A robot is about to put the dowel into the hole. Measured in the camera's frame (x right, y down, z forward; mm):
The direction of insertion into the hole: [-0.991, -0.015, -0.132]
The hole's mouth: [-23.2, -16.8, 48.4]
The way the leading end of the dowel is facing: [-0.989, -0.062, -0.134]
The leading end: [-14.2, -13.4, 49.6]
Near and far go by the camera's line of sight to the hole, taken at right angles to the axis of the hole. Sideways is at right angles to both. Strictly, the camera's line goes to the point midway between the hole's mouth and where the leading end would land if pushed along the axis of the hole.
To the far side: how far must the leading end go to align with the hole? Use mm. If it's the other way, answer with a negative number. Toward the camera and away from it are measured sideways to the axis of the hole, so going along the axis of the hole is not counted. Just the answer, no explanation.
+0.9

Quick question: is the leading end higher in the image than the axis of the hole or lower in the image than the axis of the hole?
Lower

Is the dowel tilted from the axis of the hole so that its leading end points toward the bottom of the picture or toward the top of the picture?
Up
